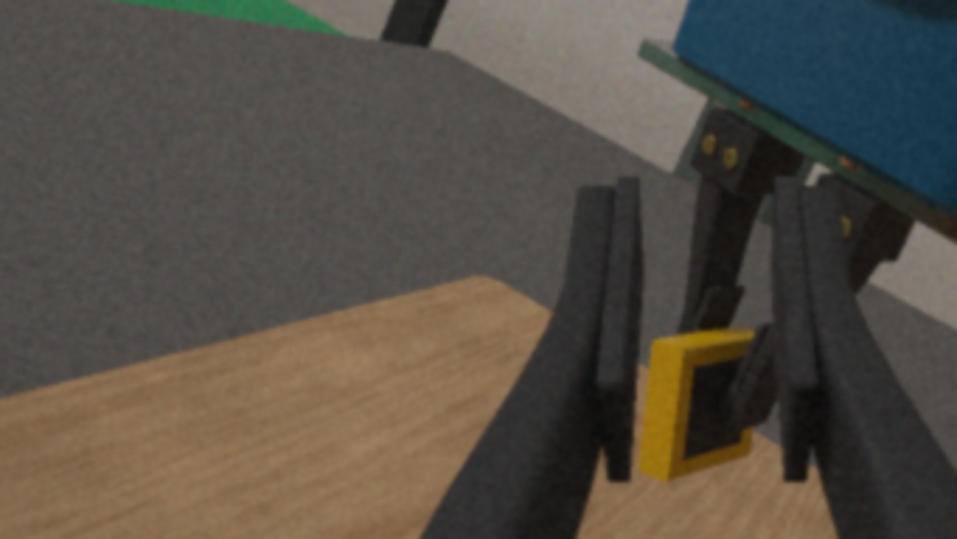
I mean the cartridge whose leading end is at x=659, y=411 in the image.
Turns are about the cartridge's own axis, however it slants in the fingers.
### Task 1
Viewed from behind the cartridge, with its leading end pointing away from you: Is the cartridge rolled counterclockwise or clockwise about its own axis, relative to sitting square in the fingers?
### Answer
clockwise

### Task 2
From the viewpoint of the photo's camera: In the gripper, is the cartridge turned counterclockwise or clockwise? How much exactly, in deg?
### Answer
17.9° counterclockwise

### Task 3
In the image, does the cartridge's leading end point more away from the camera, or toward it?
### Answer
toward

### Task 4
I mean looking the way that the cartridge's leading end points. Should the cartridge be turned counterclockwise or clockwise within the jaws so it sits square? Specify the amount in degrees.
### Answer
17.9° counterclockwise
